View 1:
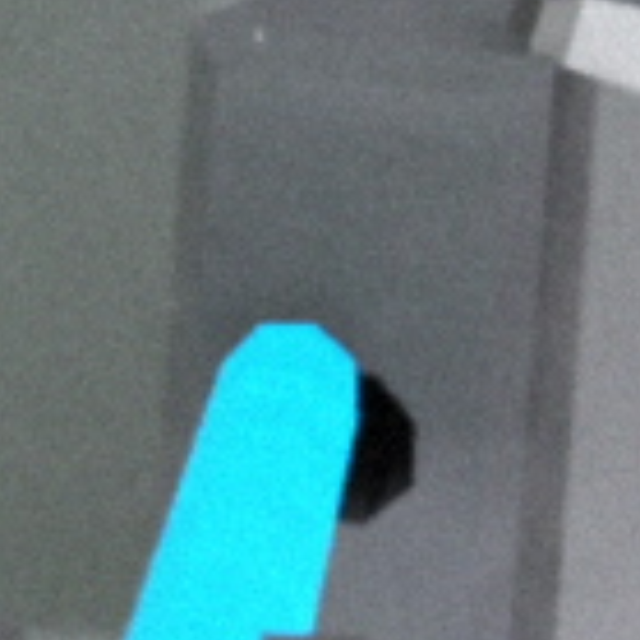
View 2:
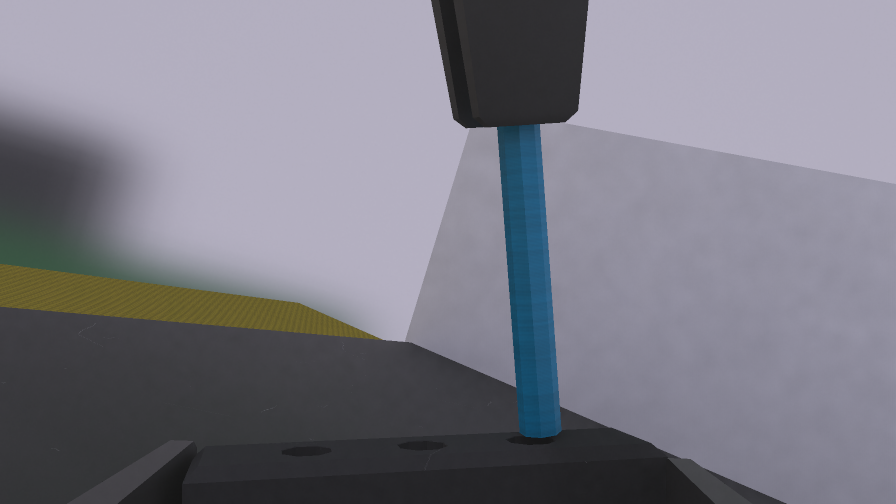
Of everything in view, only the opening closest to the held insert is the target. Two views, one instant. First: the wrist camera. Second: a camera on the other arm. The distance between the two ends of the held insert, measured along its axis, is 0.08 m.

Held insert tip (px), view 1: (289, 389)
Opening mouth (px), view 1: (338, 446)
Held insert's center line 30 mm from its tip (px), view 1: (233, 591)
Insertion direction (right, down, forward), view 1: [0.20, -0.03, 0.98]
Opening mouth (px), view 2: (530, 439)
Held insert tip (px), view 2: (540, 431)
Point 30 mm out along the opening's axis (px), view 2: (529, 267)
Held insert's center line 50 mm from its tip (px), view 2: (520, 150)
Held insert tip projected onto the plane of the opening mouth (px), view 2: (540, 436)
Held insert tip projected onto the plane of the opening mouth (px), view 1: (292, 386)

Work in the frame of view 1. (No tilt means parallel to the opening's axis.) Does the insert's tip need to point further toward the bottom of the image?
Yes

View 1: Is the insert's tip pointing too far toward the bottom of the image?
No

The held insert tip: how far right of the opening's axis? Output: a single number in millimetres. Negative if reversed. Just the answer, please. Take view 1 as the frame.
-2

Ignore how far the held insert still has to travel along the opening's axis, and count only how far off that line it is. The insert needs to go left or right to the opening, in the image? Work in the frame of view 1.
Right

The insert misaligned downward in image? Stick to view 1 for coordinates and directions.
No

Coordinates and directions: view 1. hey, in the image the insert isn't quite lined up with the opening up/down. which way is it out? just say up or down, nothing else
up

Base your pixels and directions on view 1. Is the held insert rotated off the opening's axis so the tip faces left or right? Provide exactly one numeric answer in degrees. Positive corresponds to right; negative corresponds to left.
-4
